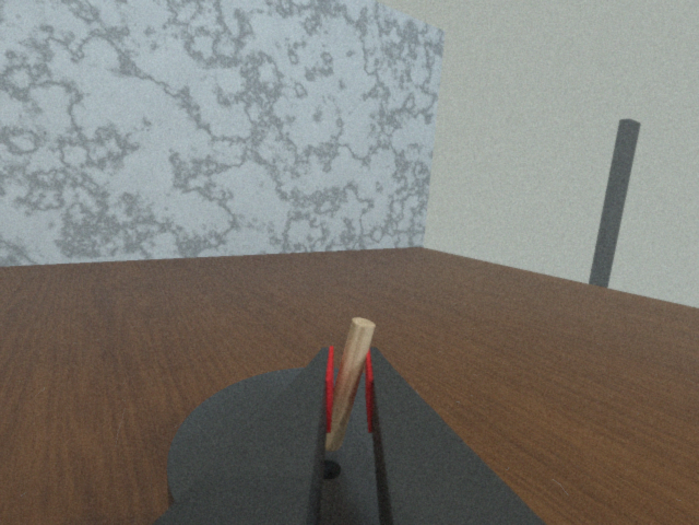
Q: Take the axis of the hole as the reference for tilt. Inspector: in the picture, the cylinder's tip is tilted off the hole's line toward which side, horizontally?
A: Left
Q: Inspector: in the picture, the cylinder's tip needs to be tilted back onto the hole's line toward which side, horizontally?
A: Right
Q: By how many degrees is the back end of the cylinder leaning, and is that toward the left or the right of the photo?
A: 11°, toward the right.
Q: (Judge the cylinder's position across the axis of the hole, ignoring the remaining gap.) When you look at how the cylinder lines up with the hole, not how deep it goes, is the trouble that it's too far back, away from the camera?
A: Yes
